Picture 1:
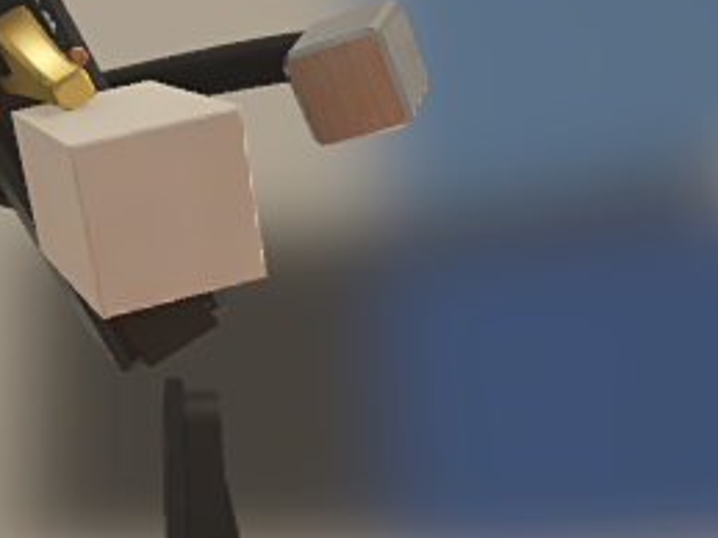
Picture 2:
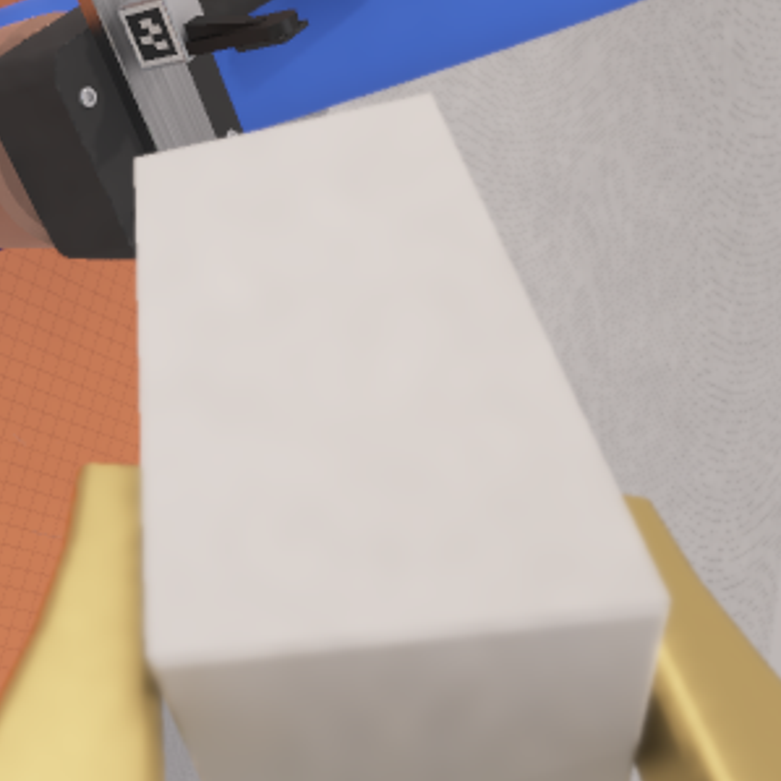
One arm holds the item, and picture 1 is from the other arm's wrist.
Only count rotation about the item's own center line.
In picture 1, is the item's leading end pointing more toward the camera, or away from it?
toward
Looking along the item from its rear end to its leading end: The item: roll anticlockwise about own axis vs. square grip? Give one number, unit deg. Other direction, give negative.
19
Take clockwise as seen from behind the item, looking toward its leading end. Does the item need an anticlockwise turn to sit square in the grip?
no
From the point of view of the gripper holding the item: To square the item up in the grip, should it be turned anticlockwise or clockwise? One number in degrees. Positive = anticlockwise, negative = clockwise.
-19
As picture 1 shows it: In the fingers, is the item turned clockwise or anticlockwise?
clockwise
